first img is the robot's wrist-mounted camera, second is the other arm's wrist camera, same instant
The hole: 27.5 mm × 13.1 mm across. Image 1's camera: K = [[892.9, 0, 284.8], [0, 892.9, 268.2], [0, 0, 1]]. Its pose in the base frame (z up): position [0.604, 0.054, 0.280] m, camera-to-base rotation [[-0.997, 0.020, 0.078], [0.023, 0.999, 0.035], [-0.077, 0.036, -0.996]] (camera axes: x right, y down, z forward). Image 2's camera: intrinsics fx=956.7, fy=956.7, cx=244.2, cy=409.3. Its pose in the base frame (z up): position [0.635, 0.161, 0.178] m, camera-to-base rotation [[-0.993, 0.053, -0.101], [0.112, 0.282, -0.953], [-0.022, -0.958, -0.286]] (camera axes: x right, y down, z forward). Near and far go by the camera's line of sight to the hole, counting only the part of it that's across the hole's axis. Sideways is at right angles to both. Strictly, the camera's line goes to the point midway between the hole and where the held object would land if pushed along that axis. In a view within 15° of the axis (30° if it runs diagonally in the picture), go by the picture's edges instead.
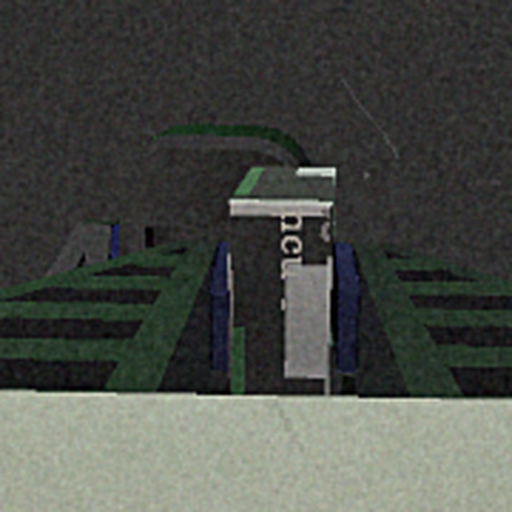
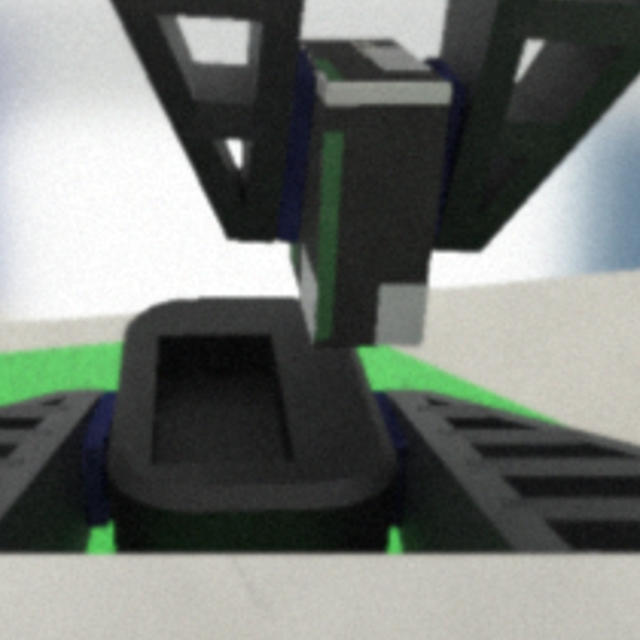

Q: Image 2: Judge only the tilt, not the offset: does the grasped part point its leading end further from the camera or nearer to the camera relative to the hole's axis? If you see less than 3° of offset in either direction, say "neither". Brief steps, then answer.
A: Leading end at [348, 298]
20 mm back along its center line: [360, 113]
If it were straight, that would be at [360, 113]
The difference has a component of 0.0 px further from the camera
At about 2.28 px/mm, that's 0.0 / 2.28 = 0.0 mm
Its rear end leans asin(0.0 / 20) = 0° that way
So: neither
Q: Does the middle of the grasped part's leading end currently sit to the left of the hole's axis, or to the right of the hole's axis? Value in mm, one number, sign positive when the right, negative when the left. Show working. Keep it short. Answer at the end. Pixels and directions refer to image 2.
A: Leading end at [348, 298], hole at [218, 390]
Gap along the axis ≈ 5.5 mm
Pushed straight in, it lands at [345, 342]
Its miss has a component of 124.5 px to the right
Scale that way ≈ 9.24 px/mm
Offset = 124.5 / 9.24 = 13.5 mm
So: 13.5
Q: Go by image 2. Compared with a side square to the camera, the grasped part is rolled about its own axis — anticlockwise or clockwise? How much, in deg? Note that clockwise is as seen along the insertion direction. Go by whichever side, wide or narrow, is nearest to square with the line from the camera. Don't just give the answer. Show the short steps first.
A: Across its leading end, its midline runs from [299, 298] to [396, 297]
Square to the camera, that would run from [299, 295] to [397, 300]
So it's rolled about 10° anticlockwise
So: 10° anticlockwise
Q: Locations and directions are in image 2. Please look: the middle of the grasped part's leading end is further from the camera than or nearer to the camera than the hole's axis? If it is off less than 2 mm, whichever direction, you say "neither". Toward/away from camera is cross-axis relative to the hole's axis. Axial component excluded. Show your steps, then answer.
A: Image 2: leading end at [348, 298], hole at [218, 390]
Image 1: leading end at [292, 259], hole at [191, 319]
Let g be the gap along the axis, d the offset away from image 2's camera, and s the offset to the right in image 2
s ≈ 13.5 mm
In image 2 it looks 10.2 mm out along the axis: 0.88 g + 0.47 d - 0.04 s = 10.2
In image 1 it looks -13.4 mm out along the axis: 0.35 g - 0.88 d - 0.33 s = -13.4
Solving: g = 5.6 mm, d = 12.4 mm
So: further
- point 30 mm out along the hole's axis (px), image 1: [147, 403]
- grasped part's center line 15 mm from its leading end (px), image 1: [285, 291]
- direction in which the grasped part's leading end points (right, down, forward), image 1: [0.06, -0.26, 0.96]
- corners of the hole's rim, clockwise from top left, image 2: [157, 334], [271, 333], [295, 461], [150, 464]
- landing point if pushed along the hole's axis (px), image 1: [294, 250]
